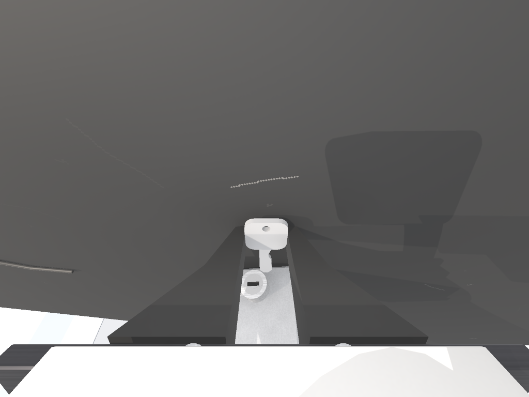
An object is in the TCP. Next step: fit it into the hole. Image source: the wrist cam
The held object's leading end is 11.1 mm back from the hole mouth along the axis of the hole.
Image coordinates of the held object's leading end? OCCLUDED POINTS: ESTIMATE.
[265, 271]
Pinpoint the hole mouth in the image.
[253, 283]
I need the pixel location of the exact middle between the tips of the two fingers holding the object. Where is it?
[266, 234]
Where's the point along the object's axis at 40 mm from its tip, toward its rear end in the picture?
[266, 229]
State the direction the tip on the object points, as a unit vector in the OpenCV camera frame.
[0.00, 0.74, 0.67]
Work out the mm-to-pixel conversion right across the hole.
1.5
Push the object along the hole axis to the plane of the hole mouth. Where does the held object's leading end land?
[269, 277]
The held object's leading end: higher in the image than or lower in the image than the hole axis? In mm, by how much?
higher, 3.6 mm
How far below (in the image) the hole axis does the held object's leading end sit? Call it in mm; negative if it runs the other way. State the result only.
-3.6
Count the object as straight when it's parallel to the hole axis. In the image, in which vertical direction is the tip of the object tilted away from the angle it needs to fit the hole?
Down
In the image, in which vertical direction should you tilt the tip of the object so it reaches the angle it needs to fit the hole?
Up
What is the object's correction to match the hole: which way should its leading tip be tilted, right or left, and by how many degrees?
Right, 13 degrees
